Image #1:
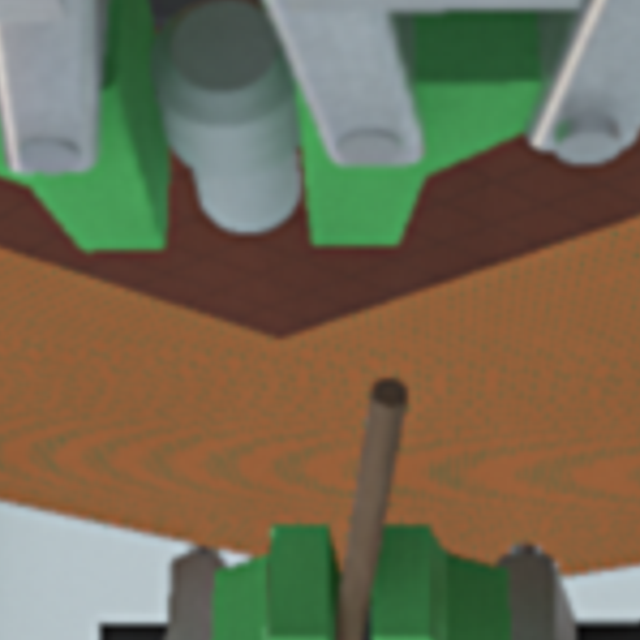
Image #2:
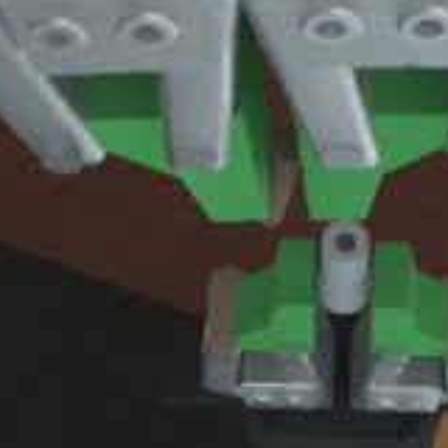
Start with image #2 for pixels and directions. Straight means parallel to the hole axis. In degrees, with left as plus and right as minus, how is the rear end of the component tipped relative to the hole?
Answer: -5°

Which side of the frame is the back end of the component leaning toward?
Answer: Right

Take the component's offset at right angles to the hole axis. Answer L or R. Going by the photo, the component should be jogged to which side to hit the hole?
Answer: R

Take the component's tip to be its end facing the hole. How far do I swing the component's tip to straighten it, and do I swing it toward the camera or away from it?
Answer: 20°, toward the camera

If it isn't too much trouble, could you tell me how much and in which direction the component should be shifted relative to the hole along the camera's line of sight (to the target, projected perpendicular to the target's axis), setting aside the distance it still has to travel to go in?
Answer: 9 mm away from the camera

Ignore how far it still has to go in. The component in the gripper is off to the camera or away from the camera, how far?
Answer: To the camera, 9 mm.
